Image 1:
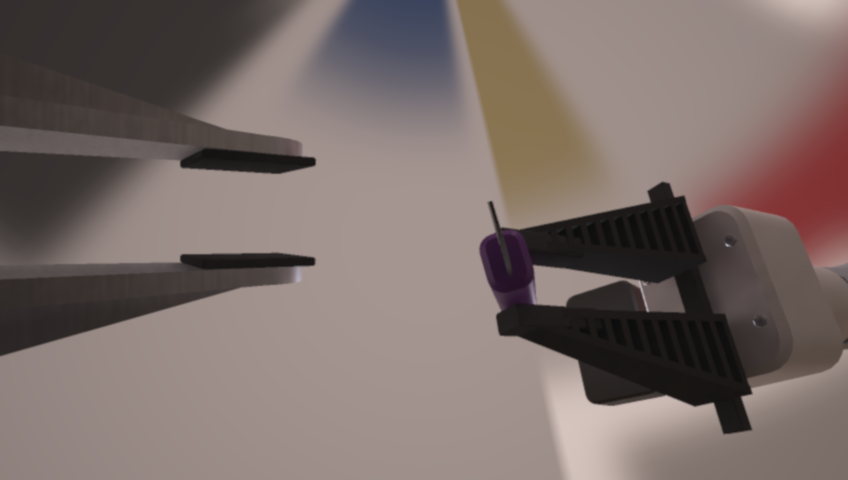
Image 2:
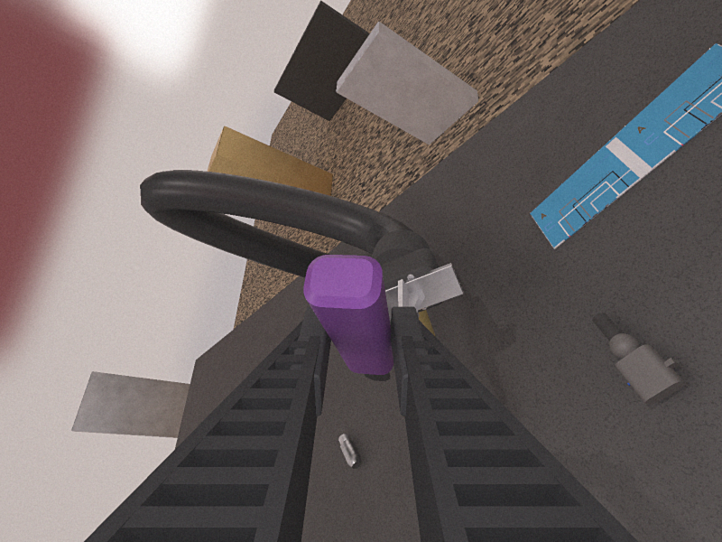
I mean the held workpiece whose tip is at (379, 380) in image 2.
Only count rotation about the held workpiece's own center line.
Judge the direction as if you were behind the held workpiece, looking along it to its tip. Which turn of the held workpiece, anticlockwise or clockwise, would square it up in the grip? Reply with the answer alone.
Anticlockwise
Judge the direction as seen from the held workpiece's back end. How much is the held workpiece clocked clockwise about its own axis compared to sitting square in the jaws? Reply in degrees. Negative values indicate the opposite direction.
6
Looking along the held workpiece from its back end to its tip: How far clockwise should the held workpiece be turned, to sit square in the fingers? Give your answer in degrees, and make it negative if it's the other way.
-6
